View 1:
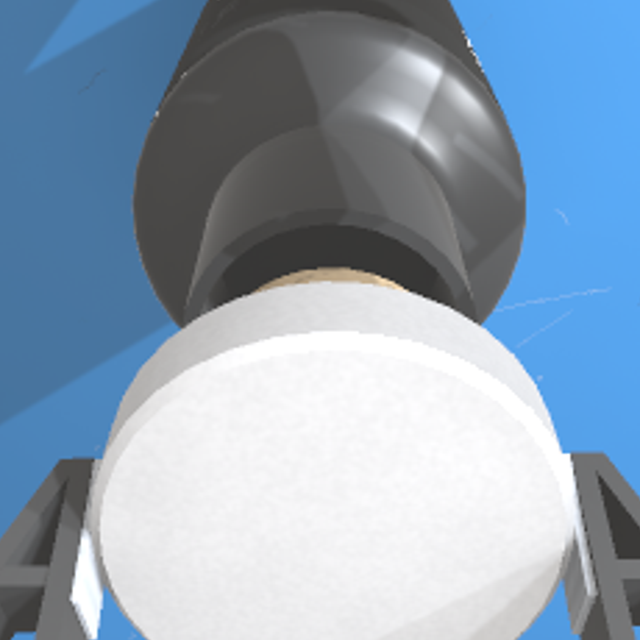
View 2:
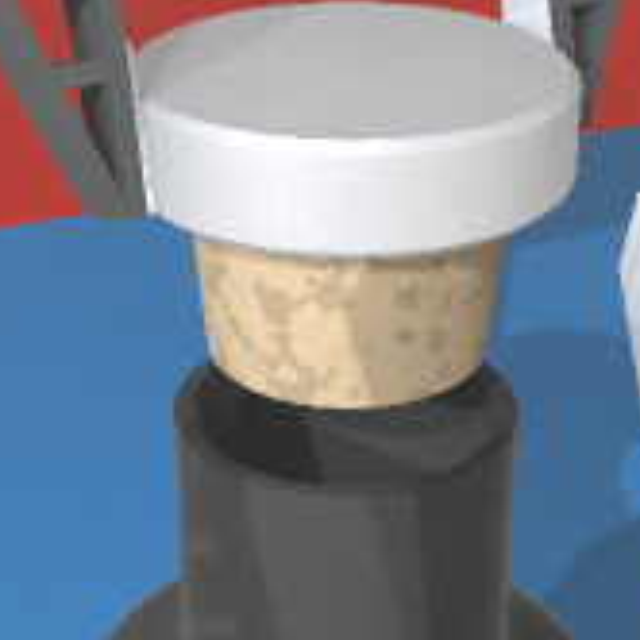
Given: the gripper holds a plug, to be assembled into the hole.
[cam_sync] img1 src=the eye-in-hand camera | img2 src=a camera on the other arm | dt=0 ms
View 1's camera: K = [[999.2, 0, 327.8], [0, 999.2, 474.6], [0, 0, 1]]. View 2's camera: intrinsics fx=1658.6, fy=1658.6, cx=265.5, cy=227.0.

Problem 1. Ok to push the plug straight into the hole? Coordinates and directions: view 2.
Yes. It's lined up and straight, so slide it straight in.
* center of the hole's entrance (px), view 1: [330, 351]
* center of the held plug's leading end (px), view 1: [331, 382]
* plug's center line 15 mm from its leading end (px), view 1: [331, 460]
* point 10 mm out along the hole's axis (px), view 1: [331, 396]
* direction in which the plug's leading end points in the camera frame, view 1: [0.00, -0.59, 0.81]
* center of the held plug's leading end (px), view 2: [346, 339]
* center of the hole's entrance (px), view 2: [345, 403]
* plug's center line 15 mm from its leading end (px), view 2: [347, 201]
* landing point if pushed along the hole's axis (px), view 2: [346, 403]
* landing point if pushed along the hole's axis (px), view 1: [330, 350]

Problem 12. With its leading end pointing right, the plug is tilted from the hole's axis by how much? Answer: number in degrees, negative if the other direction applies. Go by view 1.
0
